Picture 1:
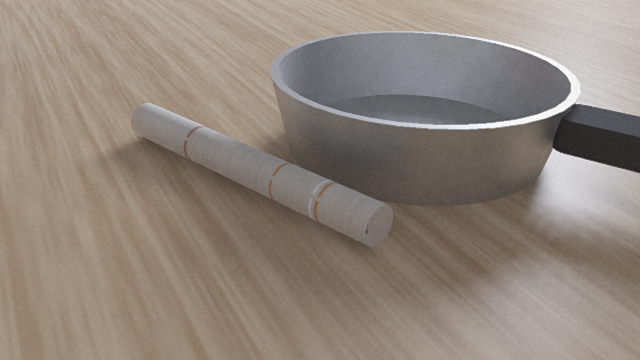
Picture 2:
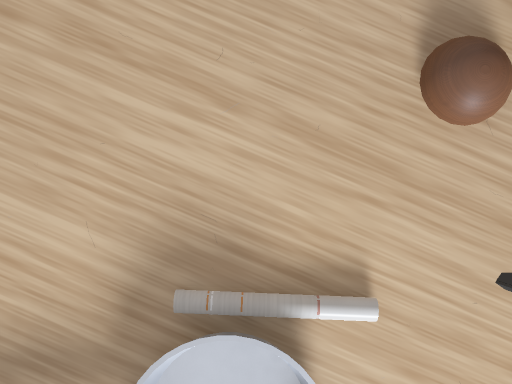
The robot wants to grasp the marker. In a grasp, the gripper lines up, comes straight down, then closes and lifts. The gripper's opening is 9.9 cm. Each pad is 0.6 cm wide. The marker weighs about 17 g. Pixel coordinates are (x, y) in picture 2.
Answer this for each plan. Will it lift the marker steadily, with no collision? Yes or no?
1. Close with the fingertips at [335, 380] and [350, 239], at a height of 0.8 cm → Yes
